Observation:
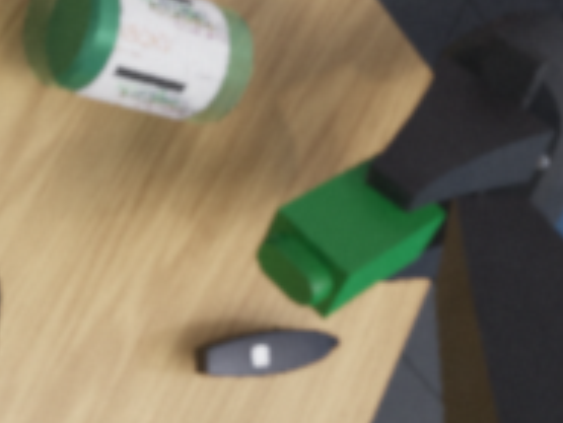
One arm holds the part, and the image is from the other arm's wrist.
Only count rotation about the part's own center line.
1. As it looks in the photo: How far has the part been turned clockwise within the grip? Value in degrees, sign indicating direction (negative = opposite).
6

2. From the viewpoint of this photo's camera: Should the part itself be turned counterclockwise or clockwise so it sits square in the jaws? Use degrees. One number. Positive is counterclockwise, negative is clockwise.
6
